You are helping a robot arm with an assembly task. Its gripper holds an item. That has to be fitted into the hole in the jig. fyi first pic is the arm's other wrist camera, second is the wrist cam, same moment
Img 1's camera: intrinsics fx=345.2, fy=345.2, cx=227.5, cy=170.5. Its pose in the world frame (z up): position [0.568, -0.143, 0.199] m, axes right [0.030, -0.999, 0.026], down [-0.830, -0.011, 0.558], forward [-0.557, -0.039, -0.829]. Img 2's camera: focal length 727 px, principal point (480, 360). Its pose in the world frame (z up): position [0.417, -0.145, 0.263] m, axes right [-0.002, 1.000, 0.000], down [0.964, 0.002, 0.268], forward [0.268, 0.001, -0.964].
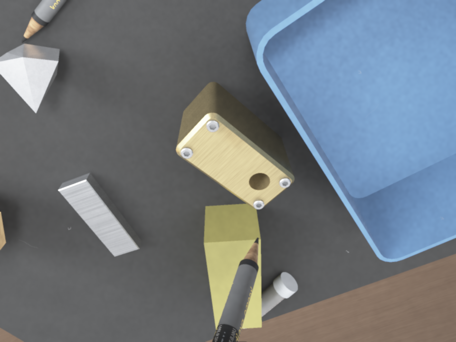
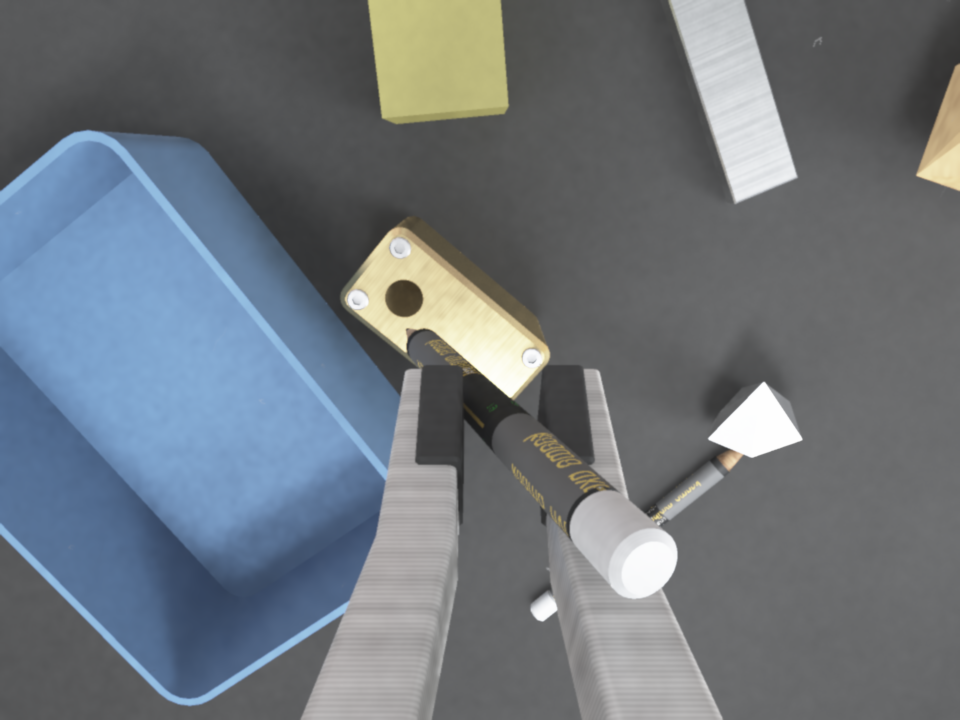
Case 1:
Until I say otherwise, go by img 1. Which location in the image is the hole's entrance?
(259, 181)

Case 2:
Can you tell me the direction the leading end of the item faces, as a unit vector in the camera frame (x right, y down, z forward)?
[0.29, -0.53, 0.80]

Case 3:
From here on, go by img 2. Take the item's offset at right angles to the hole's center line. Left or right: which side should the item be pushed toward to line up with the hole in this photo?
left

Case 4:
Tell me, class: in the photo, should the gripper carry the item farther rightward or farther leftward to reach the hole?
It should carry it farther leftward.

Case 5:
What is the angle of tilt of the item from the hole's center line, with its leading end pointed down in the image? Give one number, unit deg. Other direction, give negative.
-0.1

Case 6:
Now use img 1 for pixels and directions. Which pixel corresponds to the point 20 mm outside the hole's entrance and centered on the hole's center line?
(263, 205)

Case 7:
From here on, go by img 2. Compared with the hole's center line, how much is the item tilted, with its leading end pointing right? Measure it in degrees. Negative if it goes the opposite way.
-18.1

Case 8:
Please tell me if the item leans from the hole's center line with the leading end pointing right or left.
left

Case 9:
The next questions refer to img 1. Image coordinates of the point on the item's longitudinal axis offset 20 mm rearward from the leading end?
(247, 272)

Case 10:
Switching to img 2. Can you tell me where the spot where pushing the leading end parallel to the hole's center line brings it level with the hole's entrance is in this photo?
(420, 297)

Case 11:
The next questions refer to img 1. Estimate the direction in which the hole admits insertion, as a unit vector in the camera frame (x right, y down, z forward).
[-0.03, -0.56, 0.83]

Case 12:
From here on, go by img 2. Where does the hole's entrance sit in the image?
(404, 298)

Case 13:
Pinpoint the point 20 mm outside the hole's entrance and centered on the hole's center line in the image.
(396, 312)

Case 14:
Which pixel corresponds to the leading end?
(407, 329)

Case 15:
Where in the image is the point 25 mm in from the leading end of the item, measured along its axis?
(432, 354)

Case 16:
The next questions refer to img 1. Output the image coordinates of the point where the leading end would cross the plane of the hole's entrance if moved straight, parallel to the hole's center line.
(250, 182)

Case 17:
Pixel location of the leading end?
(257, 238)

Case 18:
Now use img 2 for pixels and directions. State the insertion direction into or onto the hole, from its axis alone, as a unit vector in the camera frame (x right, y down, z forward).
[0.00, -0.27, 0.96]

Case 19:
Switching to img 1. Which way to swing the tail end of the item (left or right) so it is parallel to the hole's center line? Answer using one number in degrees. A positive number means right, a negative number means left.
17.7

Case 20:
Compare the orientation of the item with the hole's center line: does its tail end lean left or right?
left

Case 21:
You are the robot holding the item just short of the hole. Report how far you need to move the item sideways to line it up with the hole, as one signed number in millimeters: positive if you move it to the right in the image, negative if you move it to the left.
+5 mm
